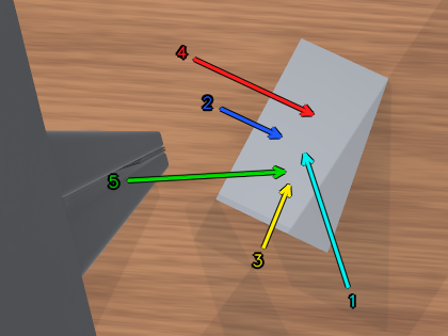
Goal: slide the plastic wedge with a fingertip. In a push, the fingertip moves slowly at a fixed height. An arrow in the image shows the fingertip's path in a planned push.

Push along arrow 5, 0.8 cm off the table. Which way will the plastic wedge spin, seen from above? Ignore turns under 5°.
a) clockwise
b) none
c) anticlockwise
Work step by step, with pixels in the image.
The push goes from (128, 180) to (283, 171).
In the image, it goes mostly right.
The center of mass is at (303, 149).
The push's line passes below the center of mass.
Pushing right, below the center of mass, turns it counterclockwise.
Answer: c
